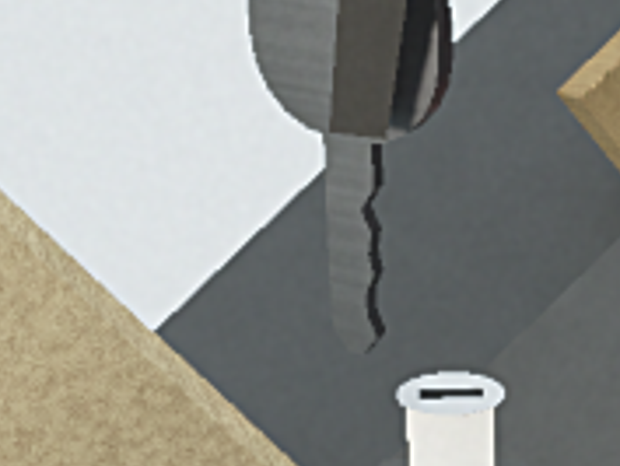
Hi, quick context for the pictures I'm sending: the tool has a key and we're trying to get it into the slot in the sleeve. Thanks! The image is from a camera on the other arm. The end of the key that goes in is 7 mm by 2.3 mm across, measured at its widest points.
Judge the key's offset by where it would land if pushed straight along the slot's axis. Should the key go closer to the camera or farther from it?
Closer
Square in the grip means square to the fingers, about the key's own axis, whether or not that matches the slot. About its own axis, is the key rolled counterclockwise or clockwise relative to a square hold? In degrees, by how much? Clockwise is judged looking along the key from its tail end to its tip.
Can't tell exactly from this view: probably between 42.0 degrees clockwise and 12.0 degrees clockwise. I'd look again from closer, or from another side.
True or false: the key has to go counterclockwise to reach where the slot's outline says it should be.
True.
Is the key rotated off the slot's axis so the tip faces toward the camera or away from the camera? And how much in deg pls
away, 4.7 degrees
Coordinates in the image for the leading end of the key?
(361, 349)
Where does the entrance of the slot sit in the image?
(451, 393)
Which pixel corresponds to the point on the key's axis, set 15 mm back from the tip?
(356, 240)
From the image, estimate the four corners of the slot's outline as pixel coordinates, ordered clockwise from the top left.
(418, 389), (482, 388), (483, 397), (419, 399)
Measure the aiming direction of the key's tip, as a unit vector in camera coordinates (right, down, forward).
[-0.02, 0.87, 0.48]
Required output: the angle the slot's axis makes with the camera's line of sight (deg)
67.0 degrees
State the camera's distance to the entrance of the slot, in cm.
17.9 cm
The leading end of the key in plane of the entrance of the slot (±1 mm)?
yes
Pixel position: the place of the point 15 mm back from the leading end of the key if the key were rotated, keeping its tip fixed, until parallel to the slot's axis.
(355, 236)
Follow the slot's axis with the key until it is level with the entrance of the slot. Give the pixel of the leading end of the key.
(361, 354)
